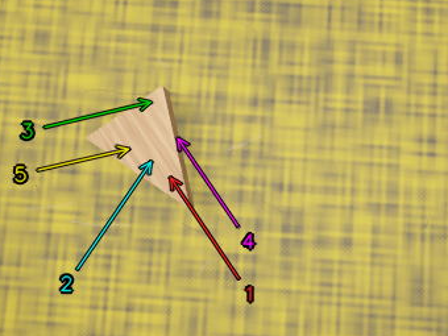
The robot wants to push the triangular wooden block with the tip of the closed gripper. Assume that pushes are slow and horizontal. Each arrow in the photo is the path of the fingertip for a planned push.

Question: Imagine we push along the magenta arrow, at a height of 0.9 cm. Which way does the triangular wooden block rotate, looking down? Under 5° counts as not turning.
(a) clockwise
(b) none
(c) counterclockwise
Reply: b
